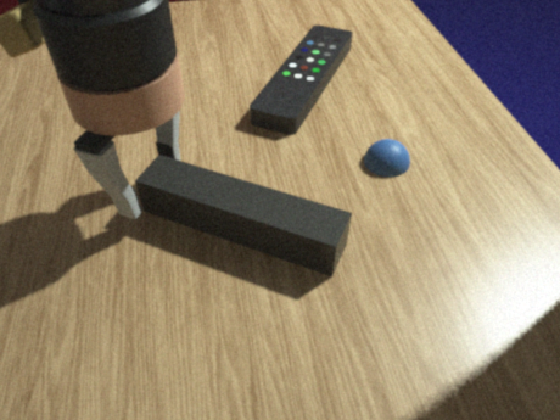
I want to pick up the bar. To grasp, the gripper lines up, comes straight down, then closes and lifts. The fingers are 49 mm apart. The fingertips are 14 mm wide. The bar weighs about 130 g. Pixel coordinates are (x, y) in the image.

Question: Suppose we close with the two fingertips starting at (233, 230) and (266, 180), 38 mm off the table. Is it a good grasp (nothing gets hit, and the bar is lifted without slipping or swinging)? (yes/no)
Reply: no
